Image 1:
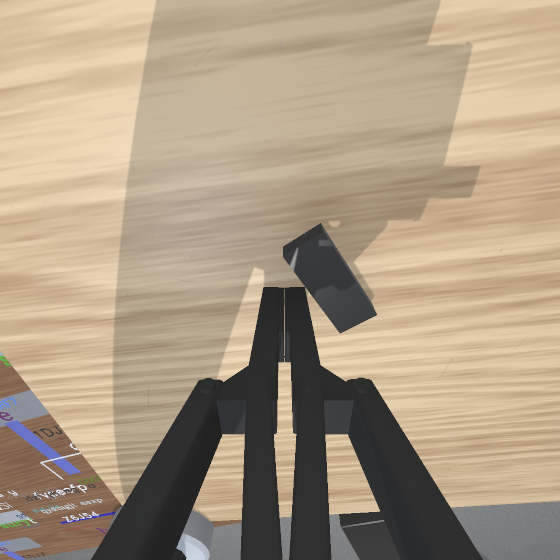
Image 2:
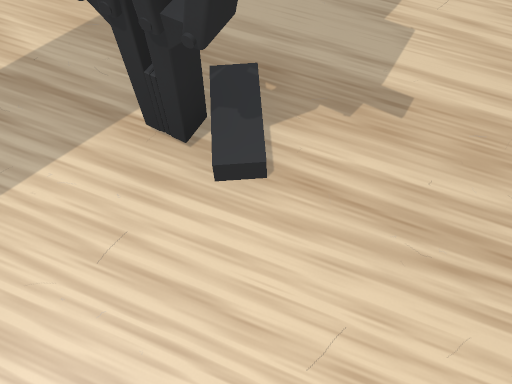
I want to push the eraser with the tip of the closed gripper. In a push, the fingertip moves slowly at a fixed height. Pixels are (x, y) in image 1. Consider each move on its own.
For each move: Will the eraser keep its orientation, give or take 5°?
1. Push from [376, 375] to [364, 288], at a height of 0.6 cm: No
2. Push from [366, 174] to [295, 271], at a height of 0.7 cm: No
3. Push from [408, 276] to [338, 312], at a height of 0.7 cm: No
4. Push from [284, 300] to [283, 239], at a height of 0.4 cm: No
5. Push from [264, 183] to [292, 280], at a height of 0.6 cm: No
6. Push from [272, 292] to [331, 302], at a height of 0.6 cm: No
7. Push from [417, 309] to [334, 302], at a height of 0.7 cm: No
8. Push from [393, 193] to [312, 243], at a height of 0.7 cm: No
